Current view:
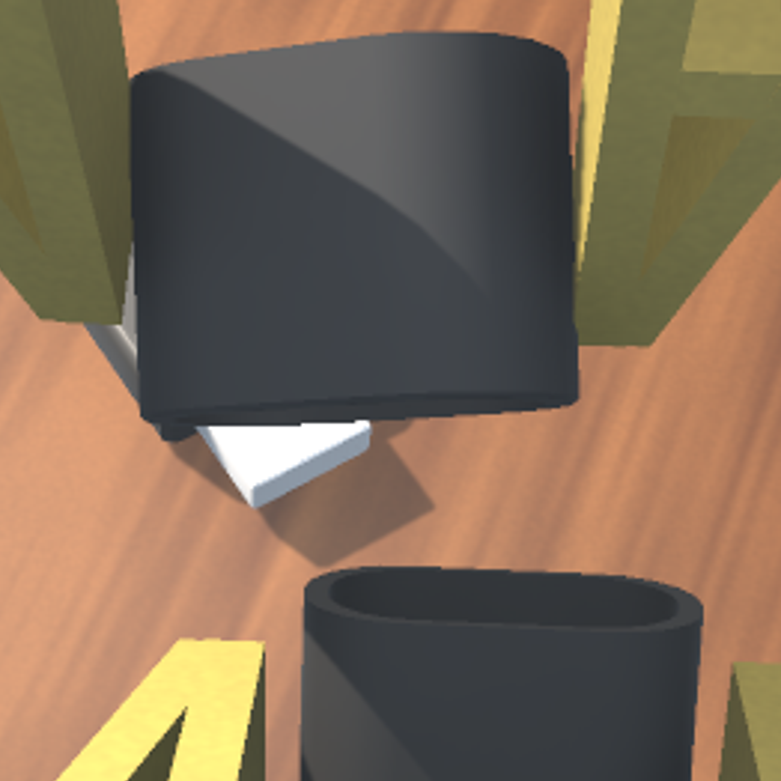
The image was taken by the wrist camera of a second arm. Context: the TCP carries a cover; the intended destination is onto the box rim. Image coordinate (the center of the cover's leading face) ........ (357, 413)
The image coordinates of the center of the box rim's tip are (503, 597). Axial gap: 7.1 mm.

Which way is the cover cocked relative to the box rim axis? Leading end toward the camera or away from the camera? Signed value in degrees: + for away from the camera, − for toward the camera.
-14
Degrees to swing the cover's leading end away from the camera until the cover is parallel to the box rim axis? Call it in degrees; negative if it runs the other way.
14
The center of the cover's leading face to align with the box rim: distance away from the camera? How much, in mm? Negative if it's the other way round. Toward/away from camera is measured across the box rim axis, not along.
-14.8
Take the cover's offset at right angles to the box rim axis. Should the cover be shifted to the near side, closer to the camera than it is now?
Yes
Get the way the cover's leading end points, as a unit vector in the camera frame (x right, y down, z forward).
[0.04, 1.00, 0.02]
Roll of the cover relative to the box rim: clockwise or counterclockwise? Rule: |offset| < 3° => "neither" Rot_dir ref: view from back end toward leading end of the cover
Clockwise
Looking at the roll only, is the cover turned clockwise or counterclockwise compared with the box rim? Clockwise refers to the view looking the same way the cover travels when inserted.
Clockwise
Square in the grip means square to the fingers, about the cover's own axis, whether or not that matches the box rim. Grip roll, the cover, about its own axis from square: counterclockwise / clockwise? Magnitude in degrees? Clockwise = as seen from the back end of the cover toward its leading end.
23° clockwise
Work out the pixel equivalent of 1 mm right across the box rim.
18.4
